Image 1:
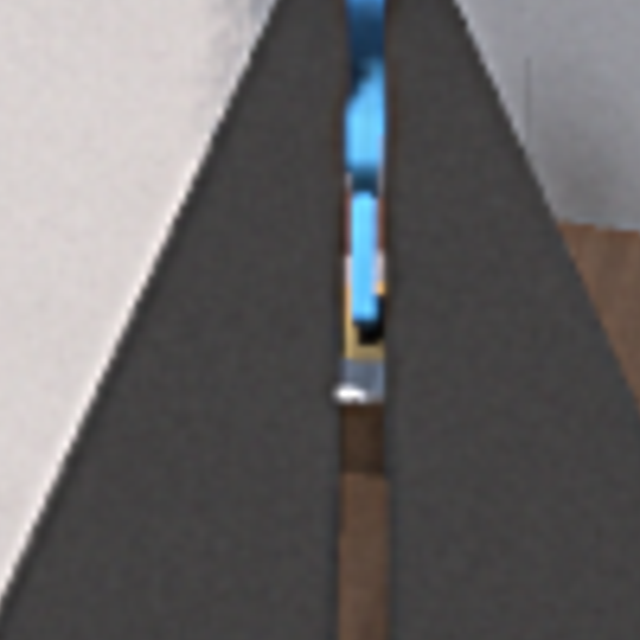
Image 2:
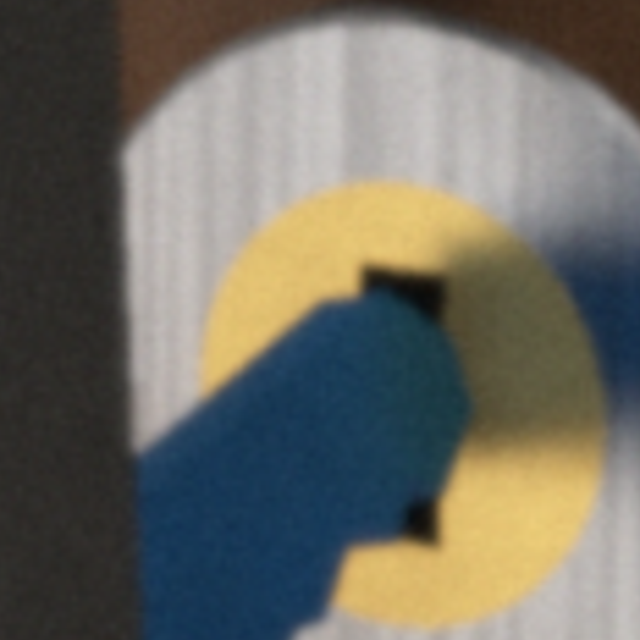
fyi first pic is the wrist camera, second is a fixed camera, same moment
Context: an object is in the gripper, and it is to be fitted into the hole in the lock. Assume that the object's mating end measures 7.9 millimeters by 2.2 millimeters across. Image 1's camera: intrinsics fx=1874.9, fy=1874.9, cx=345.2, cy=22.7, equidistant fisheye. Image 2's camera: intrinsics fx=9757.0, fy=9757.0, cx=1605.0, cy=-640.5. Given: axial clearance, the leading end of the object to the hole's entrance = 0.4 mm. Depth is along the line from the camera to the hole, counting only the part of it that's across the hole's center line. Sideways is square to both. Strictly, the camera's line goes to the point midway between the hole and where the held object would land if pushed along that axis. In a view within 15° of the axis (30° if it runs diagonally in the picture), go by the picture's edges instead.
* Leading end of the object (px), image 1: (363,322)
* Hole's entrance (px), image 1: (377,320)
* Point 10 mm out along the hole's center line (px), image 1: (377,247)
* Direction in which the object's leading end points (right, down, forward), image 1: [0.00, 0.93, 0.36]
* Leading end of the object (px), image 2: (432,377)
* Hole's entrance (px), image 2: (401,405)
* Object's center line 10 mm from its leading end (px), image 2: (283,509)
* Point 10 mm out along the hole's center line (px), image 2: (240,482)
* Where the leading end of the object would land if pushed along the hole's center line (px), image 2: (437,374)
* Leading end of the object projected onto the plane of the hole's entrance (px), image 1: (363,325)
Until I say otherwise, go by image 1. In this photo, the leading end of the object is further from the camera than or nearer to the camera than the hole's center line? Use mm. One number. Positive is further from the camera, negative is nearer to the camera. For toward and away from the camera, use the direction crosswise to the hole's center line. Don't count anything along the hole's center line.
-0.8
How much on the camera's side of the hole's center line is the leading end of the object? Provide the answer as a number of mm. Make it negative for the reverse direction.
+0.8
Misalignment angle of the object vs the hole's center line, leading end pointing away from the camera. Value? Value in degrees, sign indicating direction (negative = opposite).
-10
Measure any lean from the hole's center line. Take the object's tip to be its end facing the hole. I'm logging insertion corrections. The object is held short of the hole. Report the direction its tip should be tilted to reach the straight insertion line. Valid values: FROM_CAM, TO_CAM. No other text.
FROM_CAM
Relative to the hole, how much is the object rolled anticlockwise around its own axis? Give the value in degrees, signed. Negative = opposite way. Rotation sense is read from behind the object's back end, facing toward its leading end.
+14
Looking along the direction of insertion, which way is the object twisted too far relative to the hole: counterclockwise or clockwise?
counterclockwise
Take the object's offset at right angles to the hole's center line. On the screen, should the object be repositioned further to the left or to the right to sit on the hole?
It should be repositioned further to the right.
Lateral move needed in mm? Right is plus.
1.4 mm
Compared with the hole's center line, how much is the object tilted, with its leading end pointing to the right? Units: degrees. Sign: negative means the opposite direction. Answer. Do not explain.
0
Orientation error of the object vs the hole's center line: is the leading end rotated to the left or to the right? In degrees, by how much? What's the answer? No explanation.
0 degrees
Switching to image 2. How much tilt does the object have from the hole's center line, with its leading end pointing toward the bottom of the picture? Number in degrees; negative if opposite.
-9
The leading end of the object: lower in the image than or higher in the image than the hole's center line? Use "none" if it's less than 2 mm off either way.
none
